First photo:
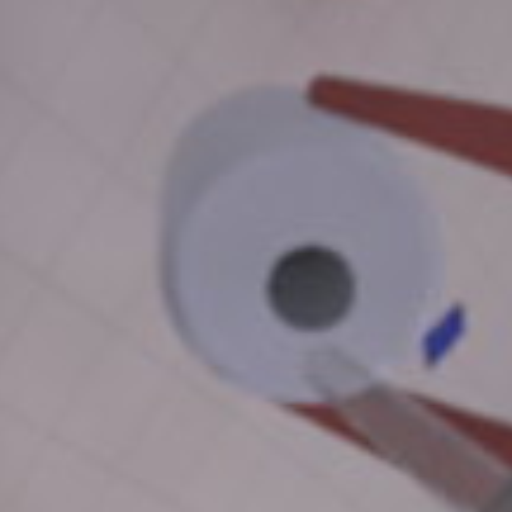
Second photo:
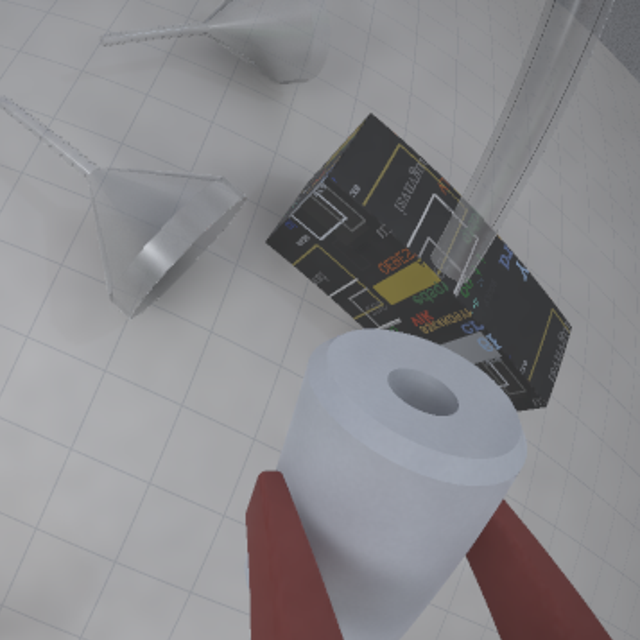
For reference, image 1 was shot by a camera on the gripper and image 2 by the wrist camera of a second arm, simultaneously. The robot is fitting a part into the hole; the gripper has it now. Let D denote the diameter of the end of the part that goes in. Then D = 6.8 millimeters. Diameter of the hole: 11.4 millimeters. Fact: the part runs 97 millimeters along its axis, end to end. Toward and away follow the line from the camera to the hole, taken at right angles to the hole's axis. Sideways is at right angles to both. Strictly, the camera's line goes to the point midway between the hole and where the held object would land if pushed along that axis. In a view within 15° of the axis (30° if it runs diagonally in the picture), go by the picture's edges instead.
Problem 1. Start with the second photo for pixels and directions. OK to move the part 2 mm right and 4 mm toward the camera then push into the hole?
No. That move goes the wrong way. Swing the part's back end 13 deg left and 6 deg away from the camera, pivoting on its tip. Shift the part 2 mm right and 4 mm away from the camera. Then guide it straight in.
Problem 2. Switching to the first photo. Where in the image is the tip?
(324, 366)
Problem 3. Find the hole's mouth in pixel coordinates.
(311, 289)
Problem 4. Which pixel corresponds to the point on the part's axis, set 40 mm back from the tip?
(478, 492)
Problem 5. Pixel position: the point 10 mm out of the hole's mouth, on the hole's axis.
(319, 310)
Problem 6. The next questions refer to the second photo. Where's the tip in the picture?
(449, 267)
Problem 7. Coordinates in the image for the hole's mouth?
(423, 391)
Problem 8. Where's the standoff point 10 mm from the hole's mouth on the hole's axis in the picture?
(447, 328)
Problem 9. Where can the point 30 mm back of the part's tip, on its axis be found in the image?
(560, 49)
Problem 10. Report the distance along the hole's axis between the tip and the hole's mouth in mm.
19 mm
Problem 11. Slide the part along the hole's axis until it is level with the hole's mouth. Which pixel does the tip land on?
(405, 395)
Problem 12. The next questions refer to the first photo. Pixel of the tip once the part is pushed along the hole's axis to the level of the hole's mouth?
(309, 321)
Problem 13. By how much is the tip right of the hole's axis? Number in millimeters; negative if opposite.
-2
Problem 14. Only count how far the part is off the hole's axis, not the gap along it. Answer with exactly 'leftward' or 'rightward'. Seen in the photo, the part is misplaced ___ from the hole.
leftward
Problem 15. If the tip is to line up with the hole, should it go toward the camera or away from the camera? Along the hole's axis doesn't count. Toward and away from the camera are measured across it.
Toward
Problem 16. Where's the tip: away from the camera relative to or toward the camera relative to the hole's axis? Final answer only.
Away
